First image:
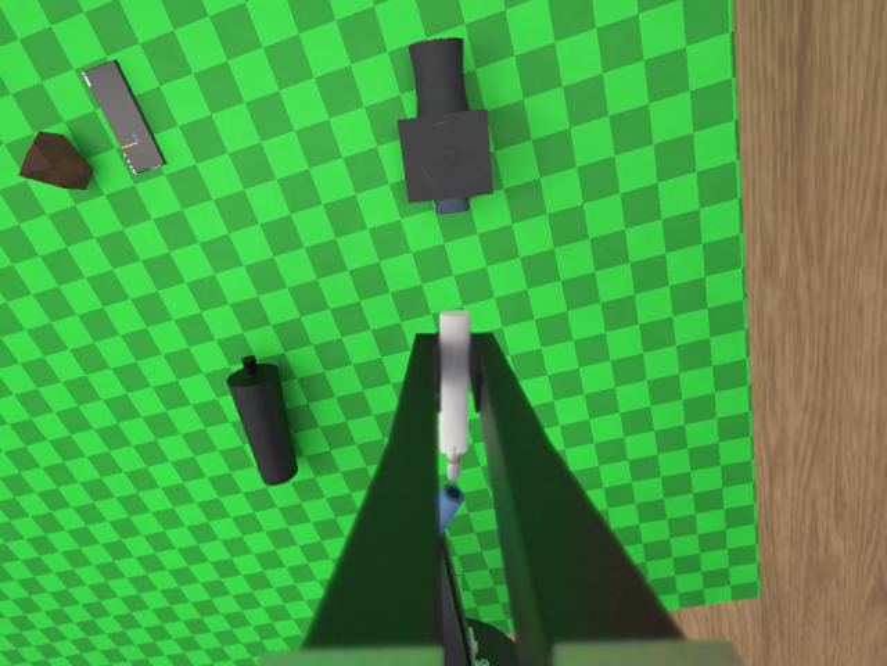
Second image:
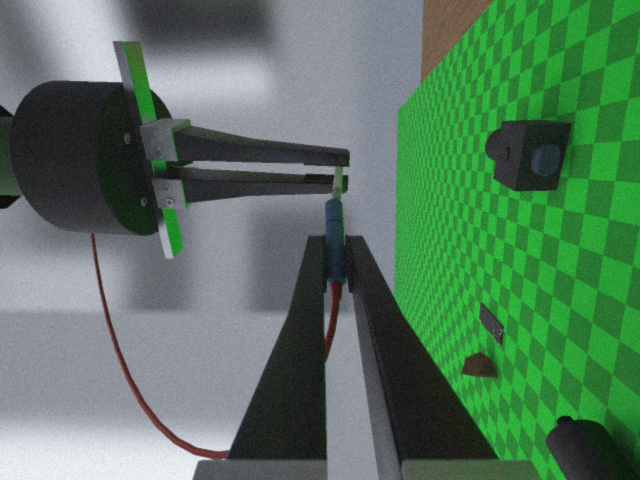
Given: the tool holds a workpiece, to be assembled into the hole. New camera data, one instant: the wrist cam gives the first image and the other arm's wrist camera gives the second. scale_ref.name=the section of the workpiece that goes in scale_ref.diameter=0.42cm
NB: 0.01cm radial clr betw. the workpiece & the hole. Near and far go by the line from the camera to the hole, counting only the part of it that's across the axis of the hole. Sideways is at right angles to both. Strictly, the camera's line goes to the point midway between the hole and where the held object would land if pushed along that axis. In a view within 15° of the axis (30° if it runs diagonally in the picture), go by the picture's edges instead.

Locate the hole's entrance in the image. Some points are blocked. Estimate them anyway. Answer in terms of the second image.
(333, 204)
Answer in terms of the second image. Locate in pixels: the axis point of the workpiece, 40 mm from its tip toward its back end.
(339, 171)
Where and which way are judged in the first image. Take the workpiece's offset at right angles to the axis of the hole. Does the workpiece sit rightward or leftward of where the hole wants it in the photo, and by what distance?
Leftward, 2.5 mm
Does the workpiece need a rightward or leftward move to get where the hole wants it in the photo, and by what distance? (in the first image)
Rightward, 2.5 mm
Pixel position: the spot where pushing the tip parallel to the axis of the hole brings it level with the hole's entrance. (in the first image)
(447, 488)
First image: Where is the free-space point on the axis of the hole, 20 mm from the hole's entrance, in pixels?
(482, 447)
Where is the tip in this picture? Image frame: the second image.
(336, 199)
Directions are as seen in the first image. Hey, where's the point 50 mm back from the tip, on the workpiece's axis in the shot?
(455, 326)
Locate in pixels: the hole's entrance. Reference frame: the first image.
(454, 492)
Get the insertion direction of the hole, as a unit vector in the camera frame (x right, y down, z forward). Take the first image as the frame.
[-0.40, 0.81, 0.43]
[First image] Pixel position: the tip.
(453, 478)
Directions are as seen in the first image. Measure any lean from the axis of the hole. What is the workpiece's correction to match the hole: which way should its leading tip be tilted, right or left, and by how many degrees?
Left, 23.4 degrees
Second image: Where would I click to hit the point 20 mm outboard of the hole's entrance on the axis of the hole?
(332, 172)
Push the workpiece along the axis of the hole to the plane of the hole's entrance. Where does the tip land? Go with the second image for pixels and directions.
(336, 207)
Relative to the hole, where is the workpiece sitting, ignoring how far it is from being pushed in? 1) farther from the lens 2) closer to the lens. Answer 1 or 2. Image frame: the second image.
1
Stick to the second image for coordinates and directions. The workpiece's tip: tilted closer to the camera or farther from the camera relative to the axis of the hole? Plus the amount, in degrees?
closer, 23.8°
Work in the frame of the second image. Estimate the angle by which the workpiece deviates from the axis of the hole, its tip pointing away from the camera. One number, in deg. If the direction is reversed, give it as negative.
-23.8
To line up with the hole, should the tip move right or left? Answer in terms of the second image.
left
